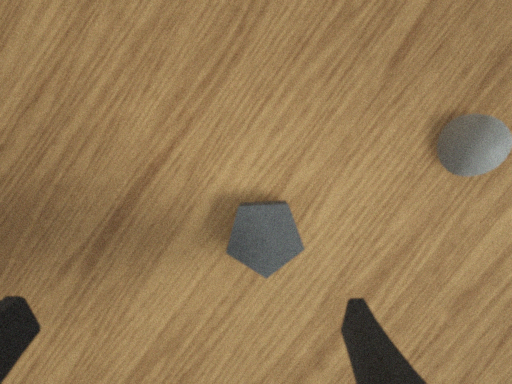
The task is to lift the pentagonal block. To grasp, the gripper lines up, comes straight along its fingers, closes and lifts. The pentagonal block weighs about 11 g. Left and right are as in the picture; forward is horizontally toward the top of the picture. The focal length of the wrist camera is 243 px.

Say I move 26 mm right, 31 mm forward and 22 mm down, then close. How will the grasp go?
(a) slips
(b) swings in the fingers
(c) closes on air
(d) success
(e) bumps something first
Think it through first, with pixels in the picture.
Open fingertips: (137, 211) and (389, 213)
Their height above the table: 23 mm
Way in: clear.
Between the pads: nothing. They close 8 mm short of it.
Answer: c

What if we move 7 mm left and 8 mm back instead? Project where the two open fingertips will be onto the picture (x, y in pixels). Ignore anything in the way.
(15, 334) and (324, 336)

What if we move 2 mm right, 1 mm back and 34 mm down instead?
(102, 271) and (323, 273)

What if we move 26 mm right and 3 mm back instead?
(109, 319) and (418, 321)

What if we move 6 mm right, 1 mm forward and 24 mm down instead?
(96, 277) and (338, 279)

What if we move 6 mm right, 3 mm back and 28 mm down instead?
(102, 283) and (335, 285)

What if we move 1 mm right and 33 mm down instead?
(97, 271) and (321, 273)
